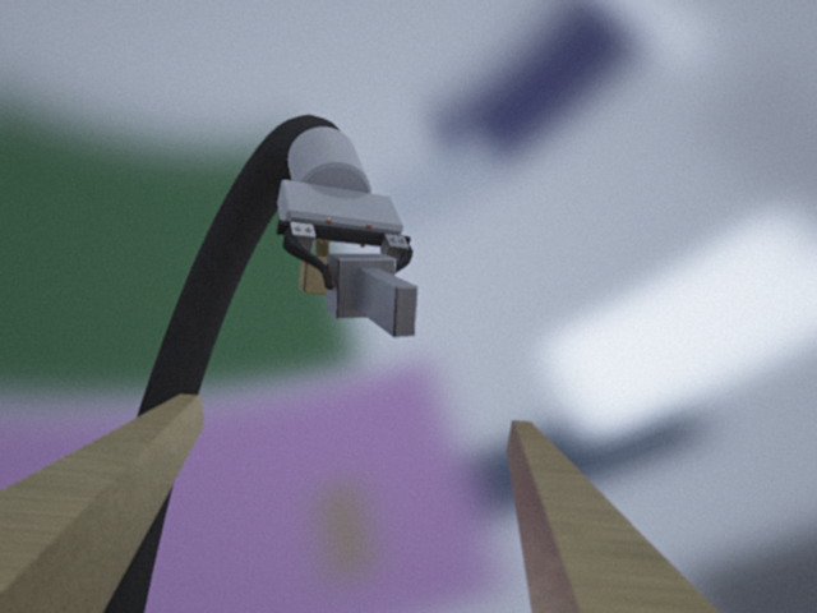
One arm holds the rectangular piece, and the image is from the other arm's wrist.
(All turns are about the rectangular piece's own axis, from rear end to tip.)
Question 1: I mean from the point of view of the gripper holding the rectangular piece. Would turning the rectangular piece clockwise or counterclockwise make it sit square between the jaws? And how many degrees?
6 degrees counterclockwise

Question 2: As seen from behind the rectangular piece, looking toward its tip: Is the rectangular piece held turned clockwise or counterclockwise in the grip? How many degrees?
6 degrees clockwise

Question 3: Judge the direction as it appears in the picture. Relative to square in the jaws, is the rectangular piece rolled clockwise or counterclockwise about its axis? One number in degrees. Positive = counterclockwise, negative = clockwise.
6

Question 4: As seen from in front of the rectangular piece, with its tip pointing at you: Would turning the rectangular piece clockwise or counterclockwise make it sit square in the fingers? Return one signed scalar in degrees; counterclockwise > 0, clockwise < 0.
-6
